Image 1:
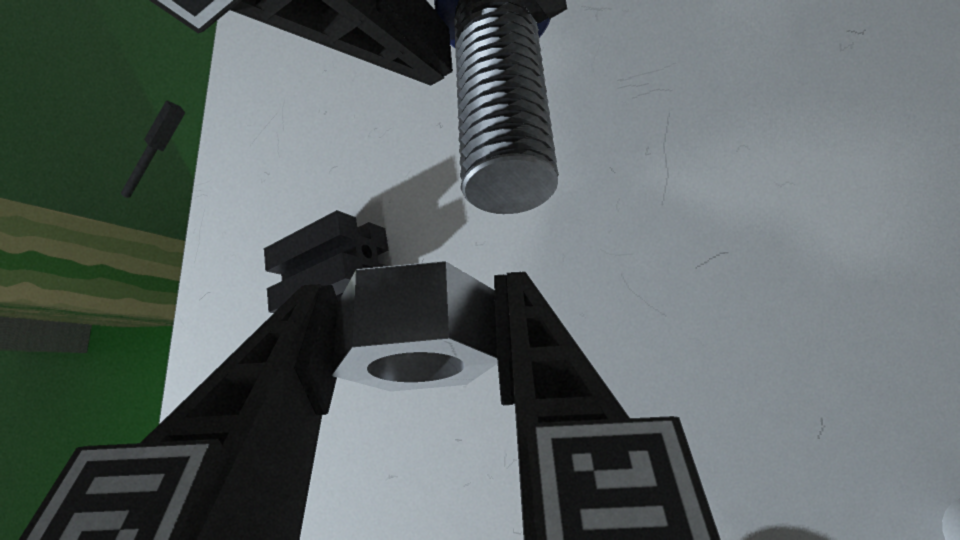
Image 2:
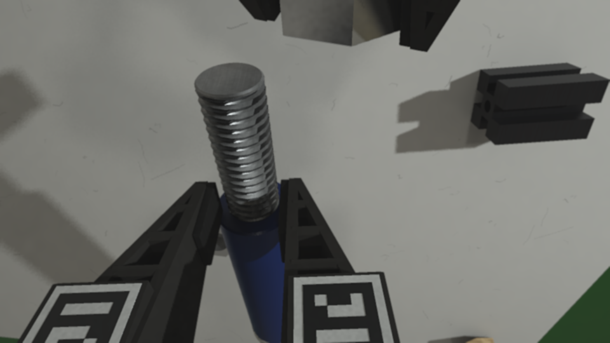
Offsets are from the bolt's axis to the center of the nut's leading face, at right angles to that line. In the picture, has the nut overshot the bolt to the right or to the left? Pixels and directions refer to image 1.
It has overshot to the left.
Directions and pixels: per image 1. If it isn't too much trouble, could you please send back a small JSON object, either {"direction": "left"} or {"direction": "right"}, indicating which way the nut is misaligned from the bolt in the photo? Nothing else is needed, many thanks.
{"direction": "left"}
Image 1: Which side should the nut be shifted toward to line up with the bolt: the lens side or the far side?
the lens side
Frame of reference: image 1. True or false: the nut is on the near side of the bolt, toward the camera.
False
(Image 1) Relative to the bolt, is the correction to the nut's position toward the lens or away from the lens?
Toward the lens
